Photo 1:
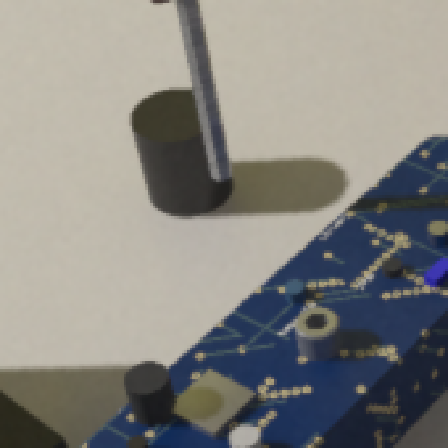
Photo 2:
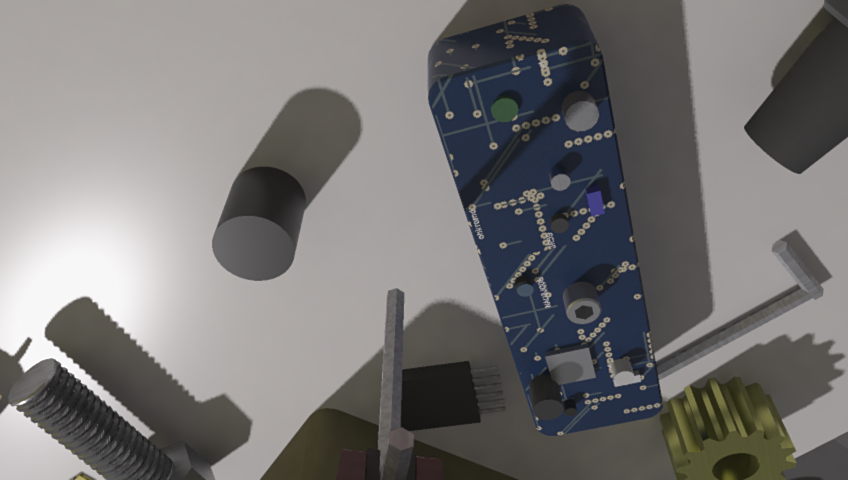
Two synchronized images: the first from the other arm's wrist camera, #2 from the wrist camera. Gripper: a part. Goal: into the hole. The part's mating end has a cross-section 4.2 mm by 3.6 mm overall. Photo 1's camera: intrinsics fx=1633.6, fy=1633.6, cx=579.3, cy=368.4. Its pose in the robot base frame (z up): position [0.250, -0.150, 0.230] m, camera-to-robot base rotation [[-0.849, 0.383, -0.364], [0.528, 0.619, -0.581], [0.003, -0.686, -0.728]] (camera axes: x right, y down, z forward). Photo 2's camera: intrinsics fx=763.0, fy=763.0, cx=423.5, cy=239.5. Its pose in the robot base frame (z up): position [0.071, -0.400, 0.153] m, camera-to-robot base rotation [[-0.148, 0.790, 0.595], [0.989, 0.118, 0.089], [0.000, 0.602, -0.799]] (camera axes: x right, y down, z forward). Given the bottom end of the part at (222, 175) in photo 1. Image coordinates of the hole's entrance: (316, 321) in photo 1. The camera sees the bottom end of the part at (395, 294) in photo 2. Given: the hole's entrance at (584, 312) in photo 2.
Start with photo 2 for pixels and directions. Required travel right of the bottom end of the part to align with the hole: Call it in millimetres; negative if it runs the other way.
41.0

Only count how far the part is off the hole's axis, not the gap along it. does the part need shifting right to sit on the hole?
yes

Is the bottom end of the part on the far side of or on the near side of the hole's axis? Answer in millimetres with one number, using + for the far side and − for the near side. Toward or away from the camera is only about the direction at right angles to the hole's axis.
-12.9

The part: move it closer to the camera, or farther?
Farther

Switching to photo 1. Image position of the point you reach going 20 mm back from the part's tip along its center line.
(205, 90)

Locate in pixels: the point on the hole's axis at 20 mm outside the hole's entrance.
(302, 237)

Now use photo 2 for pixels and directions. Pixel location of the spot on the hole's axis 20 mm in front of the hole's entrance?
(600, 378)

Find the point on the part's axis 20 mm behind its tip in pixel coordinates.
(392, 361)

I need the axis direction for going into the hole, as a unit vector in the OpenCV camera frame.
[0.00, -0.60, 0.80]

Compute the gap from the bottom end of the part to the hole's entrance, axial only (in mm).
2.3 mm

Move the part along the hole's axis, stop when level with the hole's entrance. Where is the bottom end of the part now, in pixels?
(395, 287)

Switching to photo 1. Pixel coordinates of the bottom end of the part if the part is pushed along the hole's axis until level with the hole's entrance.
(224, 184)
